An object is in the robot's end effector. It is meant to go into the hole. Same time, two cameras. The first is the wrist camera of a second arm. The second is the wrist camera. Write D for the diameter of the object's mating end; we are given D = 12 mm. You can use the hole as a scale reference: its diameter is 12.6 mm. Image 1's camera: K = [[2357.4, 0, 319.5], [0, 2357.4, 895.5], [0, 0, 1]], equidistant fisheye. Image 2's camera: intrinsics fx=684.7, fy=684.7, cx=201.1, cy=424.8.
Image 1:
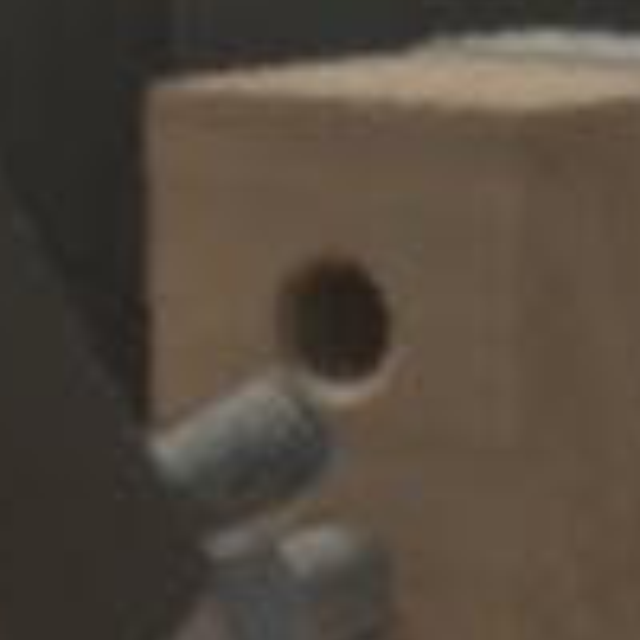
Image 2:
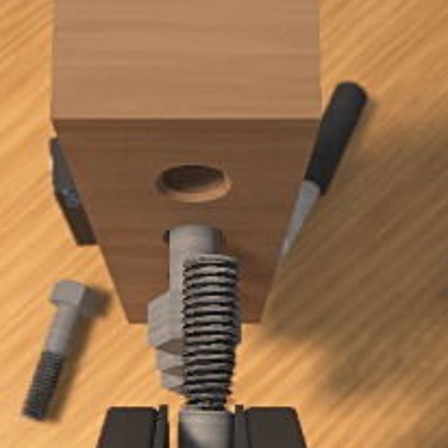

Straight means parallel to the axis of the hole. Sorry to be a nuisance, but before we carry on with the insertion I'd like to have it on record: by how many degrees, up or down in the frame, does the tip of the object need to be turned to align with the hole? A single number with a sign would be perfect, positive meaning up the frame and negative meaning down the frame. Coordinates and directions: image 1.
-7°

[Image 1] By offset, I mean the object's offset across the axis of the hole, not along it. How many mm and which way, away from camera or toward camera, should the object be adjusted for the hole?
0.9 mm away from the camera.

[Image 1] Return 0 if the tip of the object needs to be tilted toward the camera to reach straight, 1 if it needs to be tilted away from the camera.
1

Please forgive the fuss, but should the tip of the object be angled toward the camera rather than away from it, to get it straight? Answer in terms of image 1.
No

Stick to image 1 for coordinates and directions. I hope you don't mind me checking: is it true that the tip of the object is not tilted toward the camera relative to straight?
No

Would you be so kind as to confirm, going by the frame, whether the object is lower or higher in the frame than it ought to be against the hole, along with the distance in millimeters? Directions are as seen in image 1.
Lower, 8.4 mm

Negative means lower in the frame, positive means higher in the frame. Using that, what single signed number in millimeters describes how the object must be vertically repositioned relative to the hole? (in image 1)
+8.4 mm
